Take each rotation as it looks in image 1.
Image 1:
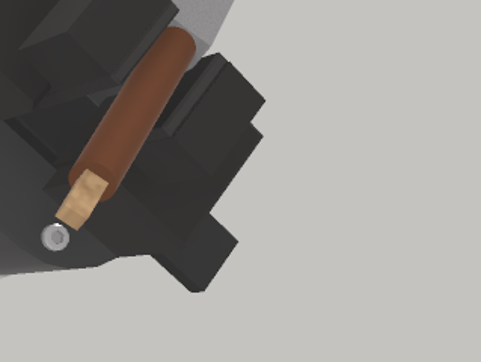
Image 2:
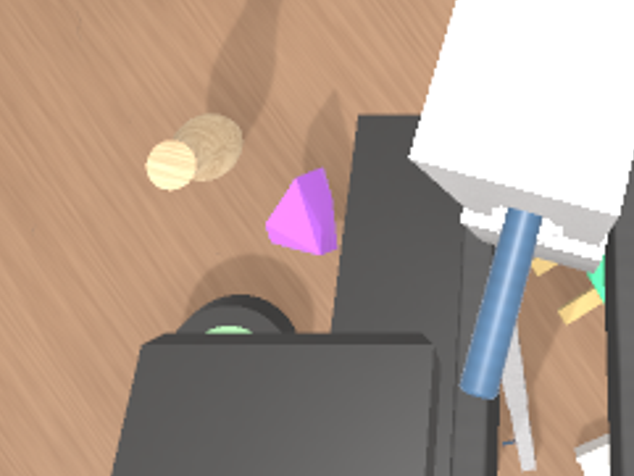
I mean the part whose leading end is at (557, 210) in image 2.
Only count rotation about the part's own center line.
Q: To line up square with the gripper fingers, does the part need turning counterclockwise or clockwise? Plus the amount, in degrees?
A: Clockwise, 15°
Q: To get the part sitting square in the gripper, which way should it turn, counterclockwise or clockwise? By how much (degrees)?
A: Clockwise, 15°
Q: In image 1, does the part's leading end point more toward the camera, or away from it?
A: Toward
